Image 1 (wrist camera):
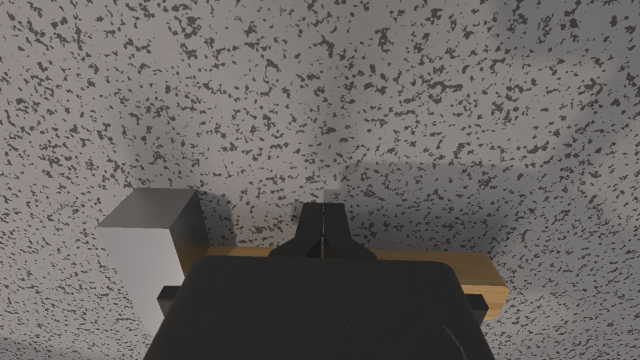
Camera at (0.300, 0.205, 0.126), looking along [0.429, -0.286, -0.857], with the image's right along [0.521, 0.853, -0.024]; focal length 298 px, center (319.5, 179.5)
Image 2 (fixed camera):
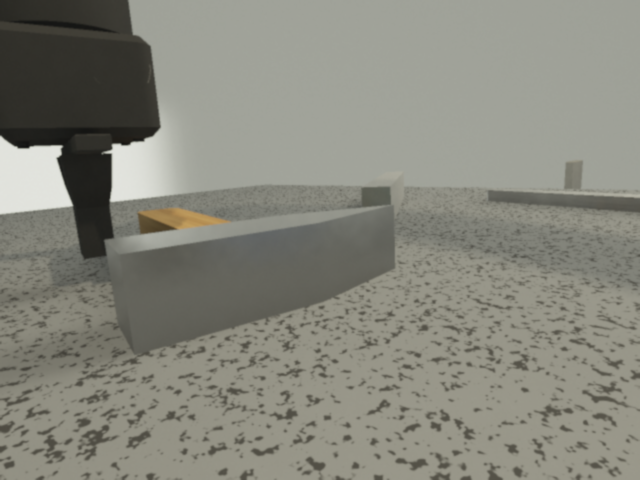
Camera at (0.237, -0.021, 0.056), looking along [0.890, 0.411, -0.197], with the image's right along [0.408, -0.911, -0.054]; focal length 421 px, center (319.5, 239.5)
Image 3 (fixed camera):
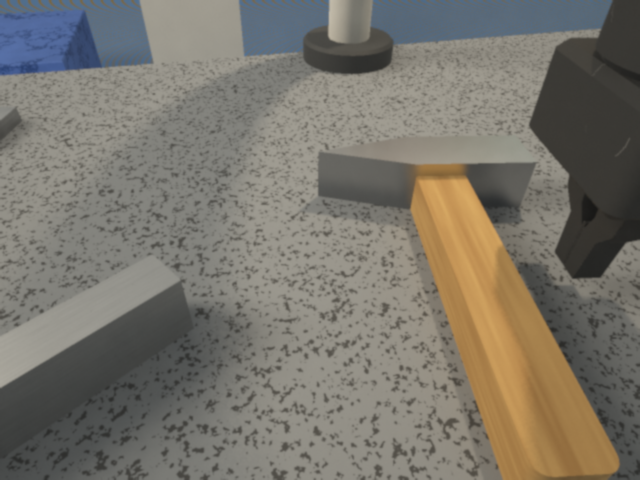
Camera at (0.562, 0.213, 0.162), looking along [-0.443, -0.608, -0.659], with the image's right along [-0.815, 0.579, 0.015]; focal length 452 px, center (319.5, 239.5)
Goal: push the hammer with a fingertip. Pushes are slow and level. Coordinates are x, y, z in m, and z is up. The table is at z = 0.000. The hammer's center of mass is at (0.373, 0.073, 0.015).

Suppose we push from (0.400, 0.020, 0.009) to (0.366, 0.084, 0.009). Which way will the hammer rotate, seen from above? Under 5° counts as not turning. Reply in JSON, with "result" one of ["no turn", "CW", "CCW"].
{"result": "CCW"}
